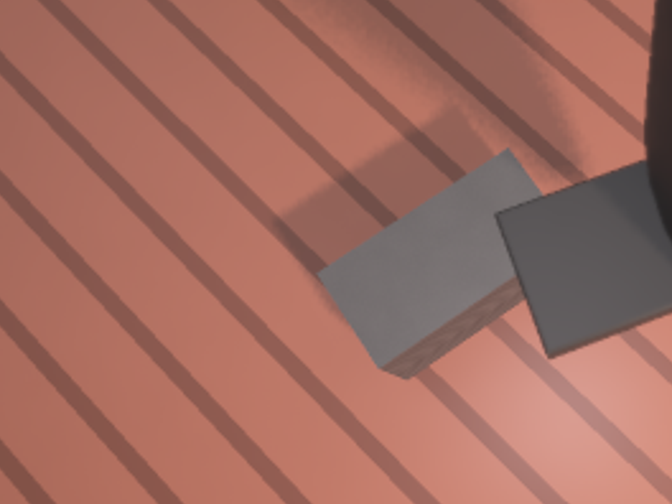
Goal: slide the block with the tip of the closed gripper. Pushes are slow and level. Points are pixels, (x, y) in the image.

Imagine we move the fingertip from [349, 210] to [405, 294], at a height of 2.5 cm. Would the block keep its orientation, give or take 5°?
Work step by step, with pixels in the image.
In the image, it goes mostly down.
The center of mass is at [456, 267].
The push's line passes left of the center of mass.
Pushing down, left of the center of mass, turns it counterclockwise.
Answer: No
